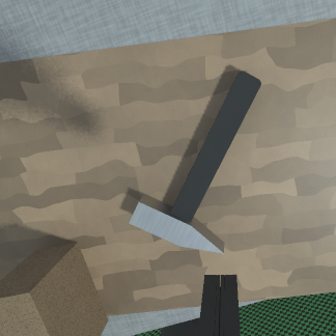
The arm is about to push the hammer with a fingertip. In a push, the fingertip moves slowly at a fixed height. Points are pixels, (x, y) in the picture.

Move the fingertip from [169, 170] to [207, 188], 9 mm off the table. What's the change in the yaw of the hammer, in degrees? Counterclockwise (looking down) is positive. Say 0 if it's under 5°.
-35
